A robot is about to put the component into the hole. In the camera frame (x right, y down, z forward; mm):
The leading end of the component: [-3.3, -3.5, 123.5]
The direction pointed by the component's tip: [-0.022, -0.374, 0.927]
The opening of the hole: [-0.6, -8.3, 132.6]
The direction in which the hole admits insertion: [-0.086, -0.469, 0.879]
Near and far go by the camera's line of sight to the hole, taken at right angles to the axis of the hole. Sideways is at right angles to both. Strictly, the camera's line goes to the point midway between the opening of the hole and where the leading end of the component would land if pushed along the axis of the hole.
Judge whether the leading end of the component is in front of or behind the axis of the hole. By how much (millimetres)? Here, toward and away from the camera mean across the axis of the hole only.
in front, 0.6 mm
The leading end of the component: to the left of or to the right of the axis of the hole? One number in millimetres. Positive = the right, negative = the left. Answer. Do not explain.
-3.6
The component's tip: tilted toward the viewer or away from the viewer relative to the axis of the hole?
away
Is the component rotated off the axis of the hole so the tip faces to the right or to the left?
right
